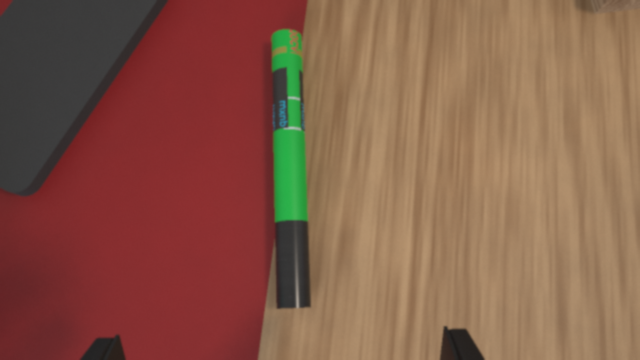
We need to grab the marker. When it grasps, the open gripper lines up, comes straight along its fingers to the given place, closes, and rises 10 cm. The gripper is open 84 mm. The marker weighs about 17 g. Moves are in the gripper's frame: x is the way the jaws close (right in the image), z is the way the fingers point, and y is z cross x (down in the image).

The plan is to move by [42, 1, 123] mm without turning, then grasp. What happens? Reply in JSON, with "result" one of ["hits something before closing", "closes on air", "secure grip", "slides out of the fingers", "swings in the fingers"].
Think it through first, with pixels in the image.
Open fingertips: [296, 163] and [465, 159]
Their height above the table: 11 mm
Way in: a finger hits the marker at [292, 186].
Answer: {"result": "hits something before closing"}

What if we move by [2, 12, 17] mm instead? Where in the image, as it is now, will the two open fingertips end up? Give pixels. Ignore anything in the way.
[158, 339] and [431, 332]

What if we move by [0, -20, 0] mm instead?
[108, 293] and [448, 284]

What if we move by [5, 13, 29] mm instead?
[177, 314] and [430, 308]

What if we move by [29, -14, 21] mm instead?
[240, 258] and [527, 251]
